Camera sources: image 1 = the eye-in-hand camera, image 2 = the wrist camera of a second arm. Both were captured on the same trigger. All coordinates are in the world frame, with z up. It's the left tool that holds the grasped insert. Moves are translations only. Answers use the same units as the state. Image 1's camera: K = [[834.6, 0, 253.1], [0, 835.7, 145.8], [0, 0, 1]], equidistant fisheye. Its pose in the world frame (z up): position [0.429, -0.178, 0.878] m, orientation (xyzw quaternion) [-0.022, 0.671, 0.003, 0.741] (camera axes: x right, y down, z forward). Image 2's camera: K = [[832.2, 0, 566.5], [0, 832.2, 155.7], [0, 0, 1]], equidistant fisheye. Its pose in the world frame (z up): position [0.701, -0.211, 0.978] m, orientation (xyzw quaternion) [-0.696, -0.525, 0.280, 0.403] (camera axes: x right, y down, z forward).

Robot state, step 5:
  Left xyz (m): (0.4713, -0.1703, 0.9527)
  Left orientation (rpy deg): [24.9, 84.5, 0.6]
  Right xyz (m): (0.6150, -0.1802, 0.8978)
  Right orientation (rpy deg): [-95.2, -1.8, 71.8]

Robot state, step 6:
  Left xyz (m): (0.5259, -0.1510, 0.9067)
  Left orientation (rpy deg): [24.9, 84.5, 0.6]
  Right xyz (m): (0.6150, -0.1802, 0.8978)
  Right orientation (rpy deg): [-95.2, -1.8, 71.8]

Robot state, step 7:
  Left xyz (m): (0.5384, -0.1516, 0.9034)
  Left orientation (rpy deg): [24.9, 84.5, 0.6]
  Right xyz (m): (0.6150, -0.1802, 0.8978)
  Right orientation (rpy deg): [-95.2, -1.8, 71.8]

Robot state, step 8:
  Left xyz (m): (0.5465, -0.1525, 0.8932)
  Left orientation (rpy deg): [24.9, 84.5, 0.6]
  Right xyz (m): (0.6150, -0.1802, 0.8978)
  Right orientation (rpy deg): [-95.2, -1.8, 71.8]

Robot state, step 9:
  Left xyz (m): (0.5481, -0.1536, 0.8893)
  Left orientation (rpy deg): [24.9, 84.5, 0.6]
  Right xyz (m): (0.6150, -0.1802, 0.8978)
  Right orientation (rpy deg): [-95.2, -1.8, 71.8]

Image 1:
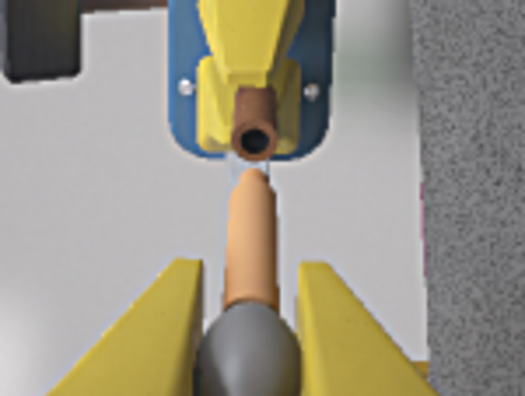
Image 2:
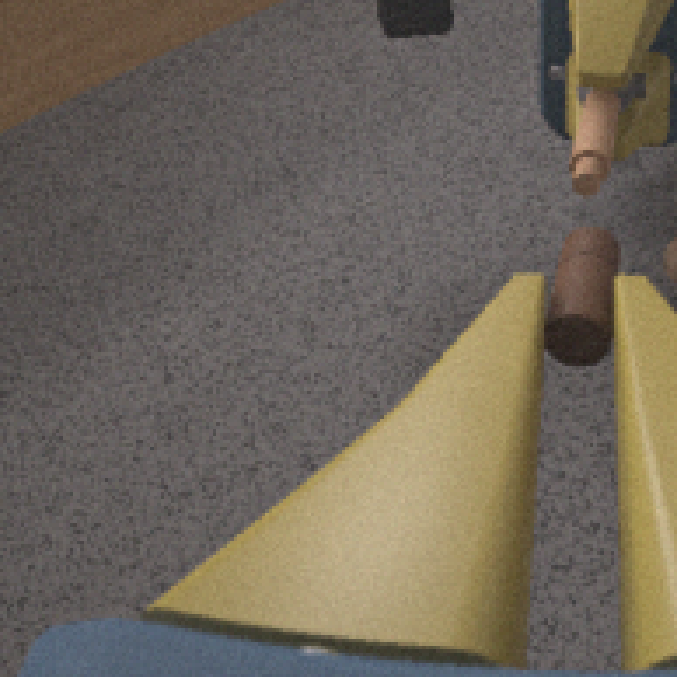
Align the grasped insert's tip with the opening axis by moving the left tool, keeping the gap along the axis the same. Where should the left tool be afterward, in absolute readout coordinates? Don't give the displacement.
(0.5493, -0.1508, 0.8895)
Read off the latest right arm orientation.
[-95.2, -1.8, 71.8]
